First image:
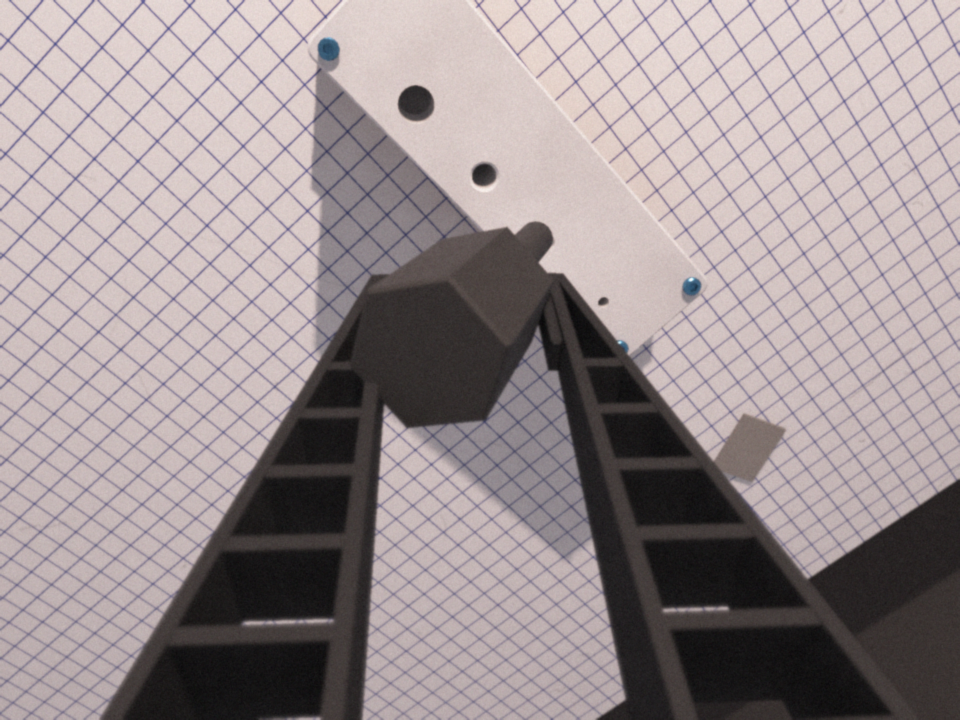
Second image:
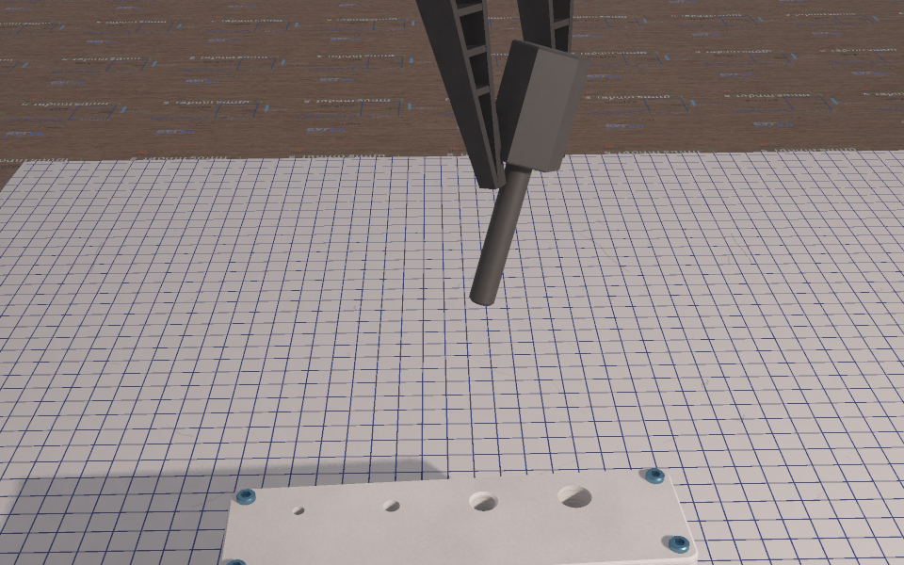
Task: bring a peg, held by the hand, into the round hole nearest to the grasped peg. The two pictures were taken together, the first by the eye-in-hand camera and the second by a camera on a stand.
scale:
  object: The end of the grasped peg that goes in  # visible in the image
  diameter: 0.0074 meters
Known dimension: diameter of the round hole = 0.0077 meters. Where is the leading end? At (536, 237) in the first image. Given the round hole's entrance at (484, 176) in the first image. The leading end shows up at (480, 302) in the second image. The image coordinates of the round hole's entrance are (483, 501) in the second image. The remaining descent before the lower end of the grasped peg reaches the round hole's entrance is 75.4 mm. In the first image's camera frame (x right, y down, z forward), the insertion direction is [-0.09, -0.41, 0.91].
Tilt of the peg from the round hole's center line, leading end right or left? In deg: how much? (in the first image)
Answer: right, 21 degrees

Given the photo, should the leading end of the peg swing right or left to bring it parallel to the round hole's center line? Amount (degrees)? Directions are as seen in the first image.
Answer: left, 21 degrees
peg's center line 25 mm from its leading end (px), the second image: (504, 218)
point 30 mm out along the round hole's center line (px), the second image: (484, 425)
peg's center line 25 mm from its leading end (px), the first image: (510, 265)

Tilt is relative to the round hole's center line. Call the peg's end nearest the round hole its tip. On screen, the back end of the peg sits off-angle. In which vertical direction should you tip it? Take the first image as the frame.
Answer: Down

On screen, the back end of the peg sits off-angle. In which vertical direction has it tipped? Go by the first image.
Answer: Up
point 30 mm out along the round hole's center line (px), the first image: (496, 197)
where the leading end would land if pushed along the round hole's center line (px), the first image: (495, 174)
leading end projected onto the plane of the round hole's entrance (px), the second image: (479, 507)
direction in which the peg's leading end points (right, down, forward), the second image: [-0.26, 0.93, 0.25]

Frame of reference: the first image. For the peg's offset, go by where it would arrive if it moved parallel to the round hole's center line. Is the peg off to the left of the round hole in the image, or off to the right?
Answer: It's off to the right.

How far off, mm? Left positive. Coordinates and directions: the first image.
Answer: -3.2 mm

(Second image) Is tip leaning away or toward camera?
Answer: toward

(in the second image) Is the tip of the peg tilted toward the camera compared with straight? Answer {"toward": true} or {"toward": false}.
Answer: {"toward": true}
